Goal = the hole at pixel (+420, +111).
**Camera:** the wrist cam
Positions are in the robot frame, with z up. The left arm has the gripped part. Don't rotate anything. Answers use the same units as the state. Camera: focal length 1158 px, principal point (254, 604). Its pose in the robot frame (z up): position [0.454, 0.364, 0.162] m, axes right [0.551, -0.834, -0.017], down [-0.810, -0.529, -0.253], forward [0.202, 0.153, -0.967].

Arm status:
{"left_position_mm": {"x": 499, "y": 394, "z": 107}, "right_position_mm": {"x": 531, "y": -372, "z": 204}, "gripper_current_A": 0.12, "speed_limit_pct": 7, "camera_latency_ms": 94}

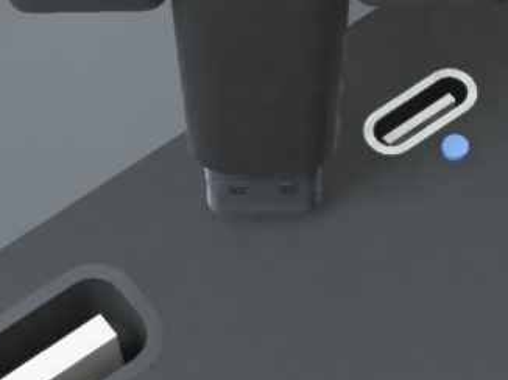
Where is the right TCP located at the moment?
{"x": 531, "y": -372, "z": 204}

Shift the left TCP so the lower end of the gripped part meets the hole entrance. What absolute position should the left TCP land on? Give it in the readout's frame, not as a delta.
{"x": 513, "y": 389, "z": 106}
